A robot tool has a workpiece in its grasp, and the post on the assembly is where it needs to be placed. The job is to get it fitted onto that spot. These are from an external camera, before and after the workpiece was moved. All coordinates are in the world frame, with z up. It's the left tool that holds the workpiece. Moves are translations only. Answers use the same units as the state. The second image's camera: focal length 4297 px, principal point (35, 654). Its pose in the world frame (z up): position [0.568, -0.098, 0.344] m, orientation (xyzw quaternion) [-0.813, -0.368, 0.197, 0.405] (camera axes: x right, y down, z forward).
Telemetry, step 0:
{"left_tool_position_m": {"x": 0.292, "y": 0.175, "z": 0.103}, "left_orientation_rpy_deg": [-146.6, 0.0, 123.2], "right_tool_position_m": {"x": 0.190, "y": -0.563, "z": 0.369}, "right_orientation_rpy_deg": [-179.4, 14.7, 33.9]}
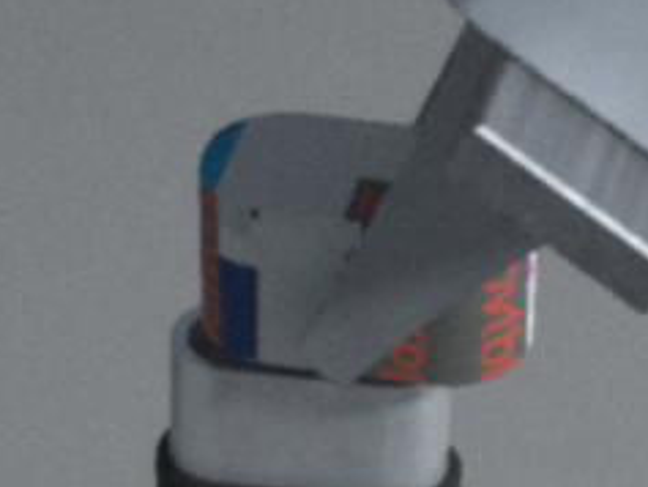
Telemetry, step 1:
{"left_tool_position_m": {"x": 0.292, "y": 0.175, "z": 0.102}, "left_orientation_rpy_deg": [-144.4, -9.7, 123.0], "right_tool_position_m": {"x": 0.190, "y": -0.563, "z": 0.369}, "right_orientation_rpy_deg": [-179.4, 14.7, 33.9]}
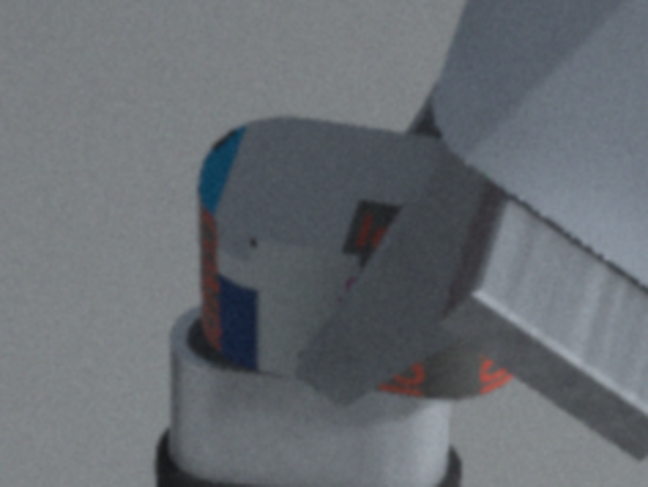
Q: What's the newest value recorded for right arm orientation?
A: [-179.4, 14.7, 33.9]
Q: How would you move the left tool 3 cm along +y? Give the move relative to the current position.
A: {"x": 0.000, "y": 0.030, "z": 0.000}
